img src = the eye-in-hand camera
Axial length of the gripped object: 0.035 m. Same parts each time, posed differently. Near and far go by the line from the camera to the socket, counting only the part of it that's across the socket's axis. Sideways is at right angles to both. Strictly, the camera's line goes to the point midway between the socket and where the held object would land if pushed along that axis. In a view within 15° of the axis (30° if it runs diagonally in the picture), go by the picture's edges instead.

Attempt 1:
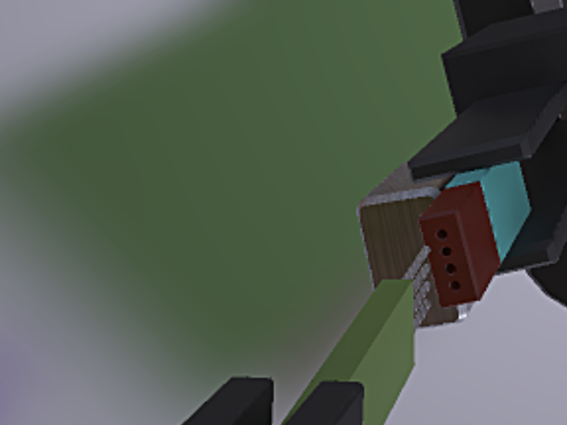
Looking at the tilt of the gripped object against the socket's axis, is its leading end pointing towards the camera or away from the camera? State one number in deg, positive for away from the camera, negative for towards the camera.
-2
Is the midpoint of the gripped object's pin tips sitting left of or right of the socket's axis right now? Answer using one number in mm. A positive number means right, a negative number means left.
-1.1

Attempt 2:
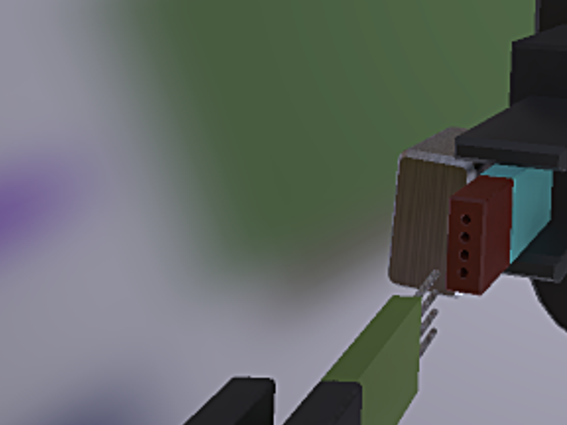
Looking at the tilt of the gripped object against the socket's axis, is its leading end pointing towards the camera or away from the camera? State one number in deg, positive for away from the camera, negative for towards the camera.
6
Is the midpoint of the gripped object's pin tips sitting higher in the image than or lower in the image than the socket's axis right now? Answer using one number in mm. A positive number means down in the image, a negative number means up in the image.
2.8

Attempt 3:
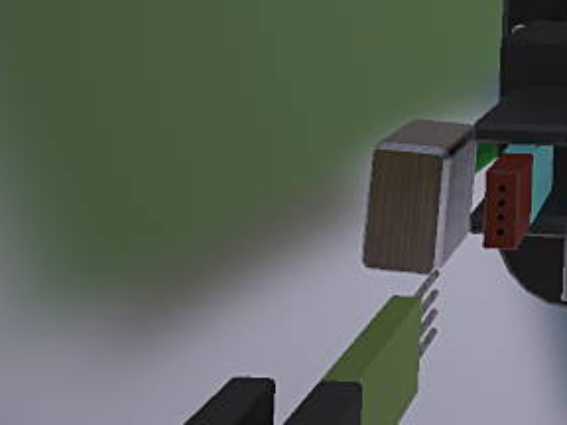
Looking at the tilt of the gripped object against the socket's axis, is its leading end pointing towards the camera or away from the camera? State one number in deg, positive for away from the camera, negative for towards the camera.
0
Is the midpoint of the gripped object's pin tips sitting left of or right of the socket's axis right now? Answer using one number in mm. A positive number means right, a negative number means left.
0.0

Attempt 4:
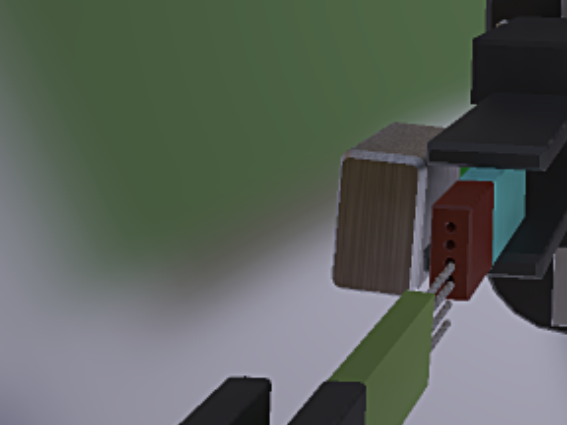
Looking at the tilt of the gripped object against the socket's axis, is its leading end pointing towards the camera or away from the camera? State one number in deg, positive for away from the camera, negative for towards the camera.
-2
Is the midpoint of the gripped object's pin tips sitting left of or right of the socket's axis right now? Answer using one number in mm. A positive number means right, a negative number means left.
3.4

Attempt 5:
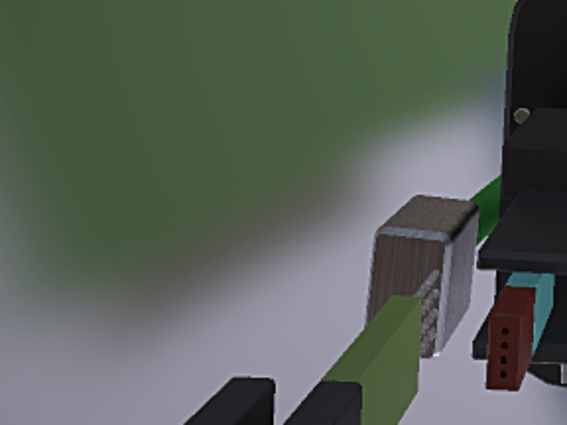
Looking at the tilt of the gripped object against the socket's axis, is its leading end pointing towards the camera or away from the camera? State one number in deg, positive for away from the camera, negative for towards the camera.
0

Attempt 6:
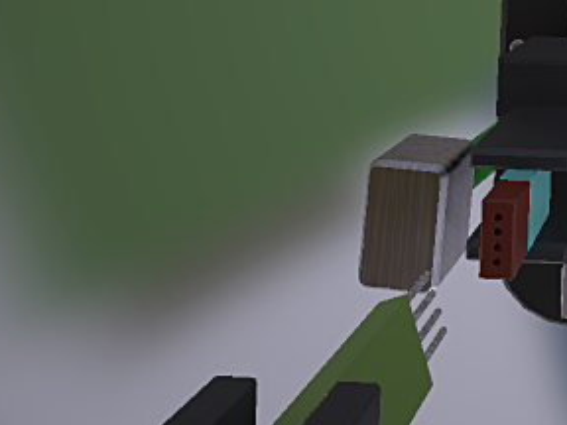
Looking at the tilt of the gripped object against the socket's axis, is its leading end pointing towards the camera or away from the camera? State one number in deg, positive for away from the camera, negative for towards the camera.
0

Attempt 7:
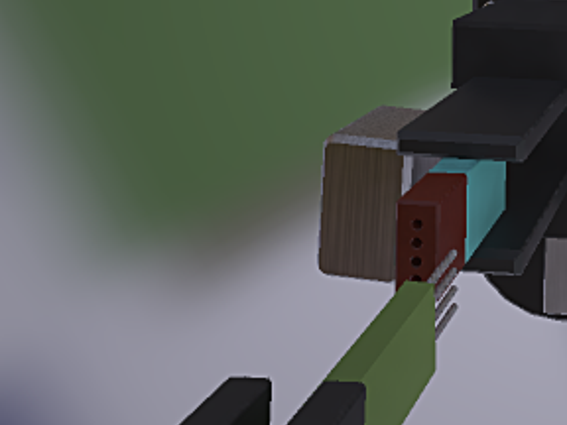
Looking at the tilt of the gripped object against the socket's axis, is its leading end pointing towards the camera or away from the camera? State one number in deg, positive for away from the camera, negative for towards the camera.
-5
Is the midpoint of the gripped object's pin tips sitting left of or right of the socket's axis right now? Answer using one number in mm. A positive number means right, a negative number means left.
6.2

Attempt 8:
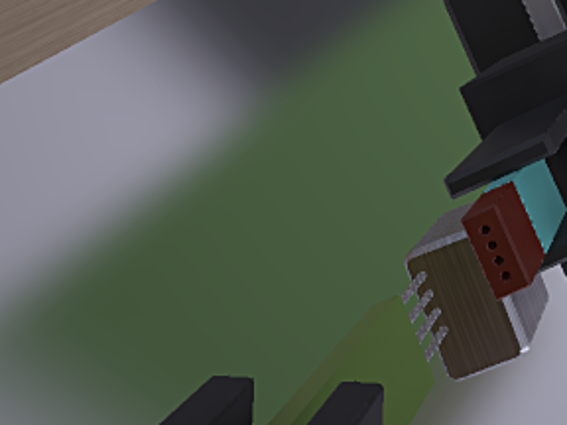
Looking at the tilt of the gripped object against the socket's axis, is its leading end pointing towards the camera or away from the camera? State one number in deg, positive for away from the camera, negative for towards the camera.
0
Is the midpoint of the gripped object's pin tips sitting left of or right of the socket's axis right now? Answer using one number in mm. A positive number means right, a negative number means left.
-3.4
